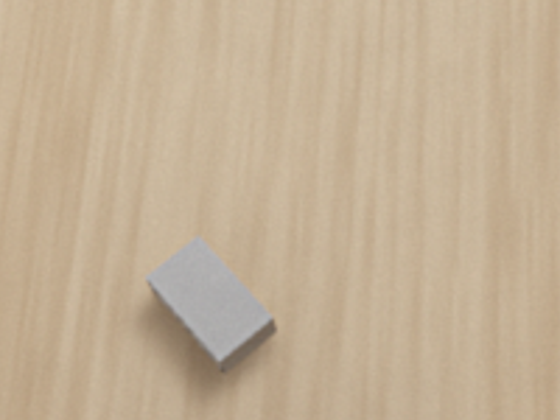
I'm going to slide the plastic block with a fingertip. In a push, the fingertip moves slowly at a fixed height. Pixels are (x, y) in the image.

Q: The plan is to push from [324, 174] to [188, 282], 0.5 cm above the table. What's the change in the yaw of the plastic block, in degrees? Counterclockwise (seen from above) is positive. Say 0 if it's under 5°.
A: 38
